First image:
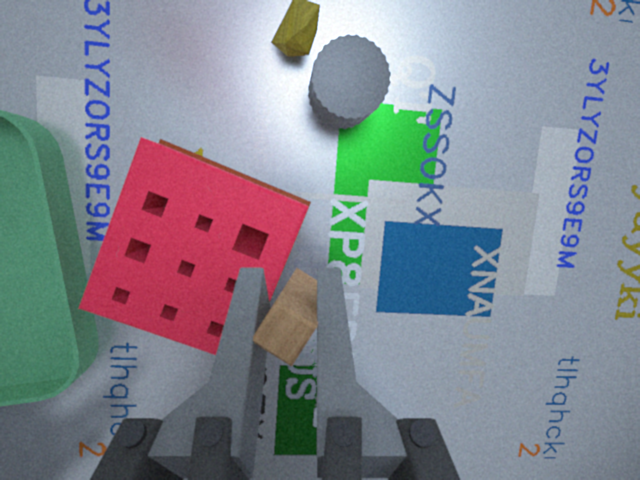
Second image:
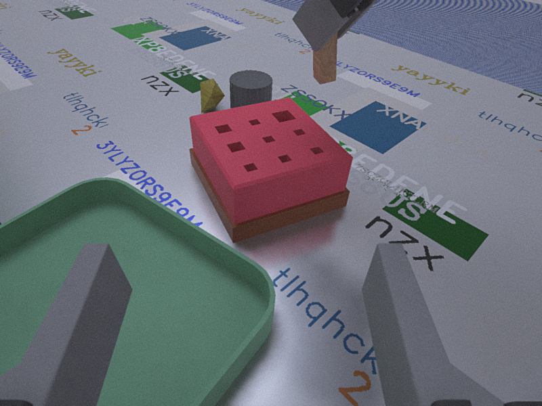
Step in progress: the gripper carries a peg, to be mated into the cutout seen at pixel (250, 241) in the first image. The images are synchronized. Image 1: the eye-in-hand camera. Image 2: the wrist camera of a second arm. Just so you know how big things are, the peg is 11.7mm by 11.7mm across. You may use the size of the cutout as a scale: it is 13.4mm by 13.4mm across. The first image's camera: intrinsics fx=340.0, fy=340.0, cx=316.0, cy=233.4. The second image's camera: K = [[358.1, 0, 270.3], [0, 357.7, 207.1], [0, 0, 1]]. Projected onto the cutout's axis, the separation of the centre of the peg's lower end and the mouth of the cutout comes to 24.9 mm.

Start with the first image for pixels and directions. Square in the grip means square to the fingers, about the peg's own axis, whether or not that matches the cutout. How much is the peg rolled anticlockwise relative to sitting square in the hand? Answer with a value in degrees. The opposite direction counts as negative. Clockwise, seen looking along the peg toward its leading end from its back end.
-32.1
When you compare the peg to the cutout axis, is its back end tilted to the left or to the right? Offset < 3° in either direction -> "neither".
left
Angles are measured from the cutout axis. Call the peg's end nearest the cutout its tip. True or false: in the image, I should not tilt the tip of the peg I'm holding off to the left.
False
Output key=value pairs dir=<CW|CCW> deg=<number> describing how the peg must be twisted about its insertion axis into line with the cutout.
dir=CCW deg=9.5
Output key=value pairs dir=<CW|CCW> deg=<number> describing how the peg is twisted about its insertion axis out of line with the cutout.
dir=CW deg=9.5
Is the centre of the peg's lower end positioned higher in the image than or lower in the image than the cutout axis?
lower
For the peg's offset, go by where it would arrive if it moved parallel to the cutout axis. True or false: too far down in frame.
True
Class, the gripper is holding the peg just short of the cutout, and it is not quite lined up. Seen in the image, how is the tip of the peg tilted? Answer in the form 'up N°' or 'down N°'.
down 5.1°
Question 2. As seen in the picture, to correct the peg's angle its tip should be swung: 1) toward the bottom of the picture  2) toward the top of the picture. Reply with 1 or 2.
2
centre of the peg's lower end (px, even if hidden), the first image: (301, 287)
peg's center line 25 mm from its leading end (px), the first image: (295, 302)
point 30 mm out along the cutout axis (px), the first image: (242, 253)
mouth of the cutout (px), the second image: (283, 116)
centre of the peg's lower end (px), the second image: (324, 79)
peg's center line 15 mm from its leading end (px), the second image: (324, 57)
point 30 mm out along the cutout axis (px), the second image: (286, 75)
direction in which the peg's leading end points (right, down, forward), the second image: [0.10, 0.69, 0.71]
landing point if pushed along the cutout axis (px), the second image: (319, 112)
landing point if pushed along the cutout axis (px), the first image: (299, 272)
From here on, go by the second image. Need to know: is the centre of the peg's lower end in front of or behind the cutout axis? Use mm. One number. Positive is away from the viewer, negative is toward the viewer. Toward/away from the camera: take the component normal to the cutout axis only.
10.1
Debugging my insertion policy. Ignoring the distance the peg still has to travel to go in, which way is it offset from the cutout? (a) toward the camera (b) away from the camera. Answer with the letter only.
b
